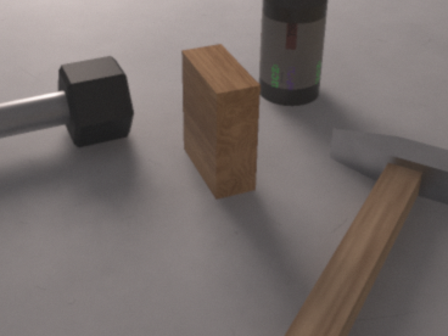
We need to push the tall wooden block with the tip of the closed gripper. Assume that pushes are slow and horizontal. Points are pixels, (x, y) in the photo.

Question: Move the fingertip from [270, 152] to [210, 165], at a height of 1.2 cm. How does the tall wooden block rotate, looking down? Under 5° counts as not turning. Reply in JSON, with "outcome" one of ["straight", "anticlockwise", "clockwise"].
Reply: {"outcome": "clockwise"}
